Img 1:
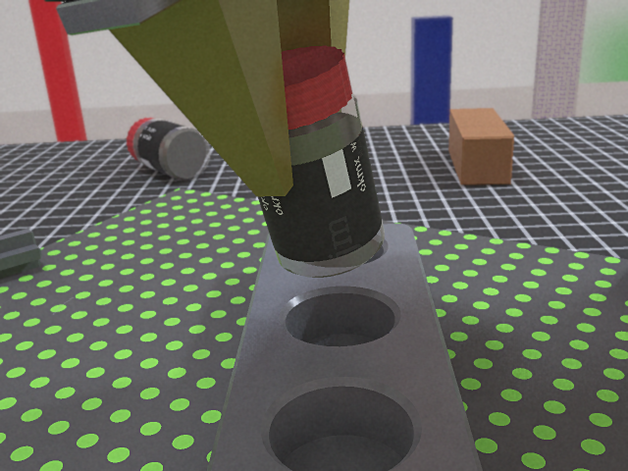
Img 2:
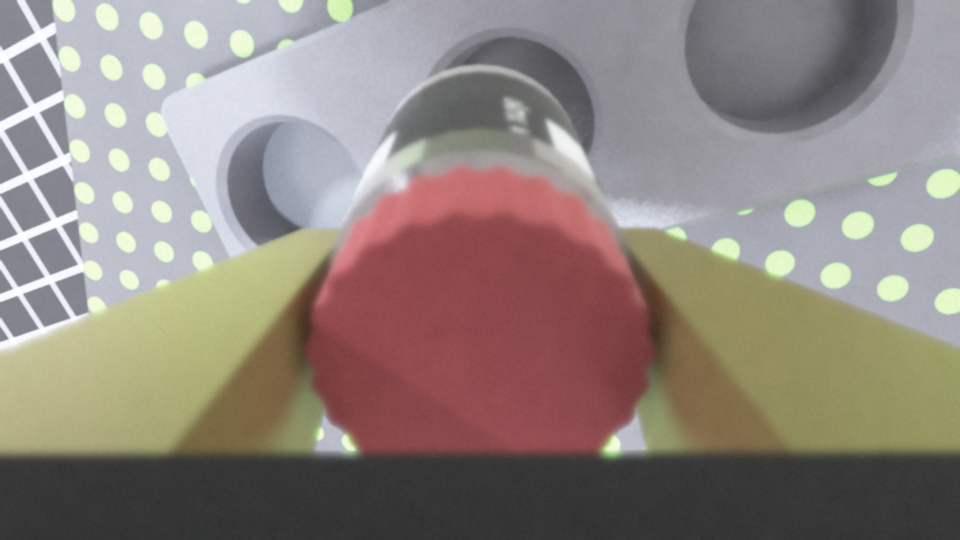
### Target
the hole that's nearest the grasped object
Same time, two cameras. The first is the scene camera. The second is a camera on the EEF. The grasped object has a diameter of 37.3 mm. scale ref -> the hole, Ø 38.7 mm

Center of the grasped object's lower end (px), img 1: (331, 247)
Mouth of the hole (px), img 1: (339, 313)
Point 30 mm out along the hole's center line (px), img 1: (336, 234)
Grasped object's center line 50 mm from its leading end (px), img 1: (295, 111)
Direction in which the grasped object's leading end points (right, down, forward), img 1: [0.23, 0.83, 0.51]
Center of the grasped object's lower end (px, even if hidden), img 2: (479, 163)
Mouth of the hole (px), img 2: (507, 128)
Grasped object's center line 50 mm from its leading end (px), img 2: (480, 300)
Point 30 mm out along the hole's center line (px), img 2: (478, 157)
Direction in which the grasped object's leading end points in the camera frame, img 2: [0.00, -0.48, 0.88]
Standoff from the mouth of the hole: 25 mm
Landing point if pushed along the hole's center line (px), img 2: (503, 139)
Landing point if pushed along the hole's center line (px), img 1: (334, 311)

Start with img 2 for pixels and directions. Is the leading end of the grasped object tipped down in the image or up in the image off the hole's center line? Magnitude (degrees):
Up, 6.2 degrees

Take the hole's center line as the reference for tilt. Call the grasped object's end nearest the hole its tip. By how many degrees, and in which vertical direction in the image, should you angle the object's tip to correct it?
6.2° down

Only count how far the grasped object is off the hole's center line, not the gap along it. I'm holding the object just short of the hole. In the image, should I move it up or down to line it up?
up

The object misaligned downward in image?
Yes

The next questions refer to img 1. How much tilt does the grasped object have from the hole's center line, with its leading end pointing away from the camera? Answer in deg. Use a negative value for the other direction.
9.4

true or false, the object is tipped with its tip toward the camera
false

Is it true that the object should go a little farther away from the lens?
No
